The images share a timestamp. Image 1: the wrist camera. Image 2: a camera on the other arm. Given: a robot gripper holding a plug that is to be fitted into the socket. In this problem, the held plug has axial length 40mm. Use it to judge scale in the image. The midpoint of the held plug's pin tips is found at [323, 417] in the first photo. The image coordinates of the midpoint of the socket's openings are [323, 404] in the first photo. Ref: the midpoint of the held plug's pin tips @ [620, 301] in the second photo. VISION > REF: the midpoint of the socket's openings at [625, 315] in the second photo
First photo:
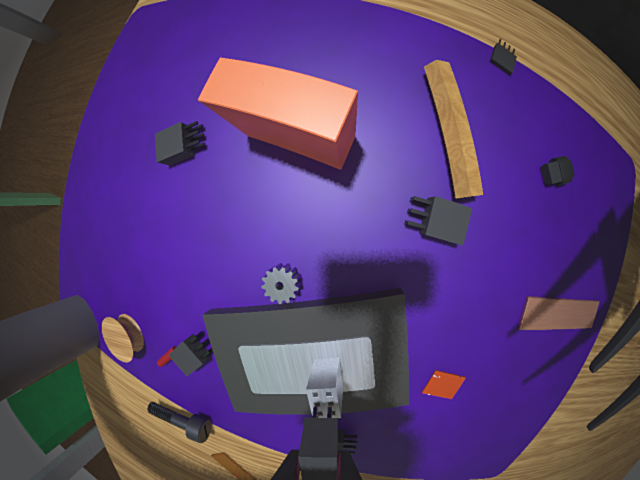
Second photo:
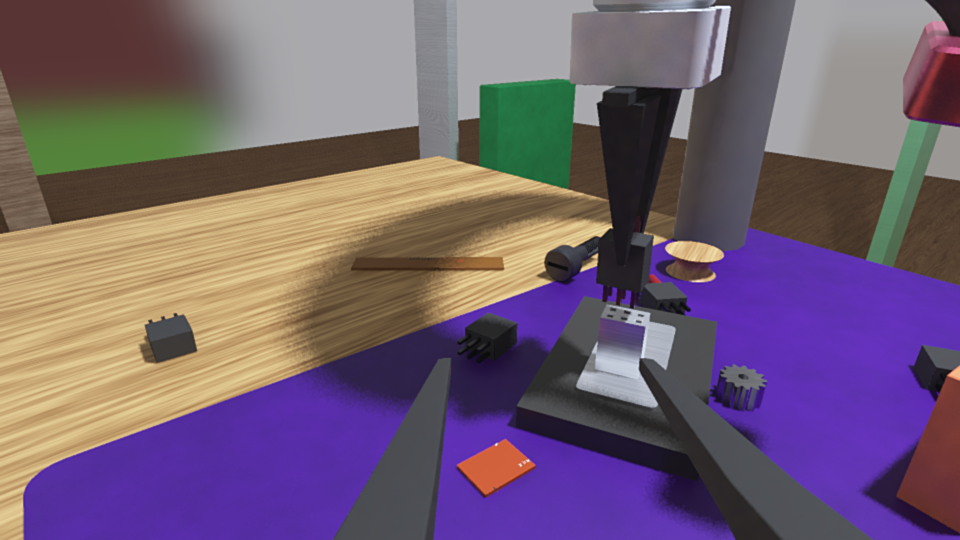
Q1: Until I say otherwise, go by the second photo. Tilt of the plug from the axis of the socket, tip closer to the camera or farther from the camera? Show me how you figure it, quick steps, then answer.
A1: If it were straight, the plug would be seen about 64° from end-on
It's seen about 61° from end-on
Its tail end leans 64 - 61 = 3° closer to the camera, so its tip points farther from the camera
=> farther

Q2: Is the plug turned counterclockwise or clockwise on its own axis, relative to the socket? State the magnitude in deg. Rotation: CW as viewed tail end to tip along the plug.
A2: 7° clockwise

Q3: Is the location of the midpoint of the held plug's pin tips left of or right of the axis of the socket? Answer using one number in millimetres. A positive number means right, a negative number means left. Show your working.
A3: Tip at [620, 301], socket at [625, 315]
Gap along the axis ≈ 8.1 mm
Pushed straight in, it lands at [619, 313]
Its miss has a component of 6.5 px left
Scale that way ≈ 1.79 px/mm
Offset = 6.5 / 1.79 = 3.6 mm
=> -3.6

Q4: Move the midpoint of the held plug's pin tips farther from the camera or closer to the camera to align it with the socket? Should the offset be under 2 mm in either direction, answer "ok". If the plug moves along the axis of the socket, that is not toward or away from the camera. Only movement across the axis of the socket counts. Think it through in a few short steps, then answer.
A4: The second photo: tip at [620, 301], socket at [625, 315]
The first photo: tip at [323, 417], socket at [323, 404]
Let g be the gap along the axis, d the offset away from the second photo's camera, and s the offset to the right in the second photo
s ≈ -3.6 mm
In the second photo it looks 7.4 mm out along the axis: 0.89 g + 0.46 d = 7.4
In the first photo it looks 0.8 mm across the axis (right is positive): -0.92 d - 0.39 s = 0.8
Solving: g = 8.0 mm, d = 0.7 mm
=> ok
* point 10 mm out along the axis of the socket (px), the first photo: [322, 415]
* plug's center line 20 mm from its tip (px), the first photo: [321, 442]
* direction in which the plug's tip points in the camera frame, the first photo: [0.07, -0.10, 0.99]
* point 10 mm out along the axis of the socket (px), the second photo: [627, 299]
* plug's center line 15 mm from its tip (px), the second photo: [622, 278]
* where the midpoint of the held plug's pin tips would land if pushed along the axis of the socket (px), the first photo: [324, 408]

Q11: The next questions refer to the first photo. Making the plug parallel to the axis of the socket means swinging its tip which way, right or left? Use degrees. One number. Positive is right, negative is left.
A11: 3
